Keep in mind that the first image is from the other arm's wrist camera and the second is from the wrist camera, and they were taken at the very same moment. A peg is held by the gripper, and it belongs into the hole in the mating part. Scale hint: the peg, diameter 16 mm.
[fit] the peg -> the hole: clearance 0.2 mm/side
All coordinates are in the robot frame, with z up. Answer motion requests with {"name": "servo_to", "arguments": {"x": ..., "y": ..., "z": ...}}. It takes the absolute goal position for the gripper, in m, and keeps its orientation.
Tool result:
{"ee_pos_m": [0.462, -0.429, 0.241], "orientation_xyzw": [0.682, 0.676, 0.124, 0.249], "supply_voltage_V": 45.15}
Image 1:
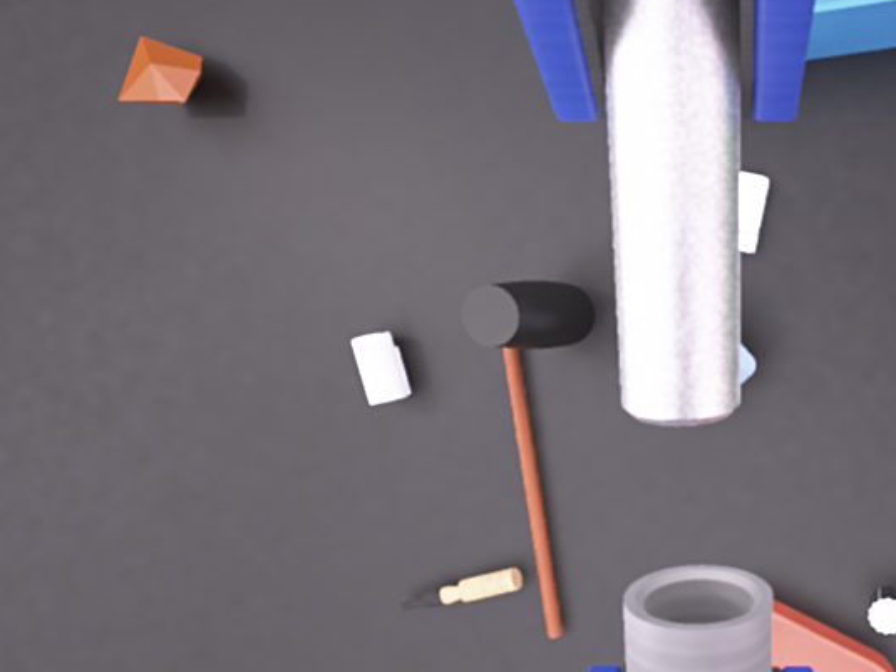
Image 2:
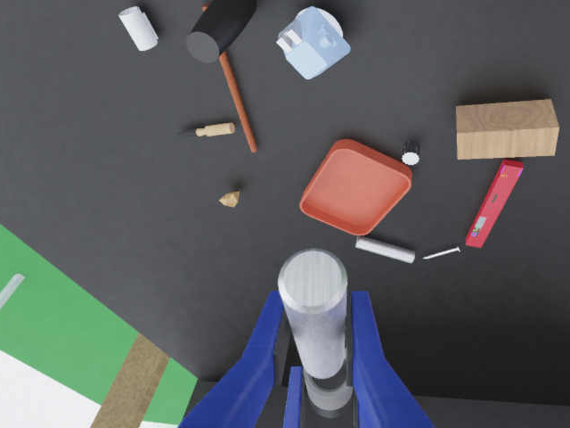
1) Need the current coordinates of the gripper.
[0.462, -0.429, 0.241]
